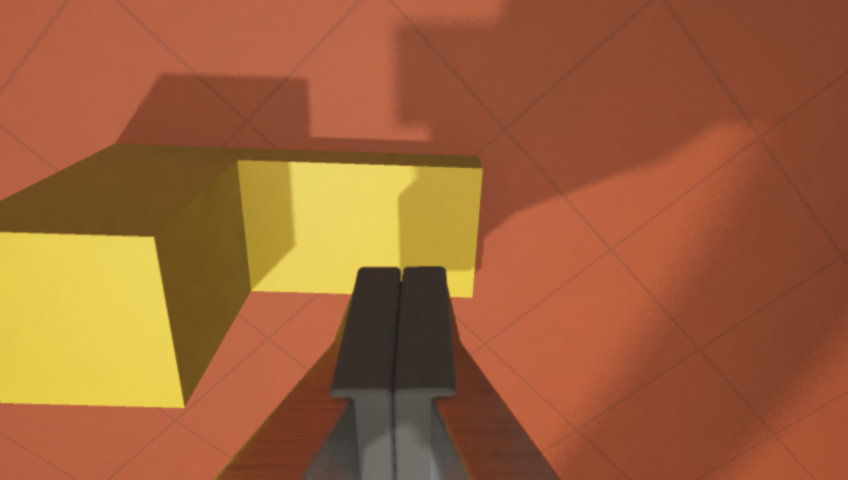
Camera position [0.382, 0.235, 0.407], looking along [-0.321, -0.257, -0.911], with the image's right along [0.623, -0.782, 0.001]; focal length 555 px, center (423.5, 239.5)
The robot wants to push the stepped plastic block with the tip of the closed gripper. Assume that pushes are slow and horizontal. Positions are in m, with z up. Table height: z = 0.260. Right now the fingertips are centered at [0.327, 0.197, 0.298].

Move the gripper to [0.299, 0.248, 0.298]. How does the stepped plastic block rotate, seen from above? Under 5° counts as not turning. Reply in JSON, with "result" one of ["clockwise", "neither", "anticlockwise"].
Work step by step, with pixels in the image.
The push goes from [402, 309] to [146, 270].
In the image, it goes mostly left.
The center of mass is at [206, 247]. Projected to the push's height, it's at [183, 274].
The push's line passes through the center of mass.
Pushing left, through the center of mass, slides it with almost no turn.
Answer: {"result": "neither"}

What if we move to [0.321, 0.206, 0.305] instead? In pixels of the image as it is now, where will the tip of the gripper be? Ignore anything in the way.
[351, 324]

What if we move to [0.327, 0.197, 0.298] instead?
[402, 308]

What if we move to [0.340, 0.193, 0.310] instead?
[458, 308]

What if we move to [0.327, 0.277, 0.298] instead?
[70, 85]

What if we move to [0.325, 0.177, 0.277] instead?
[460, 312]
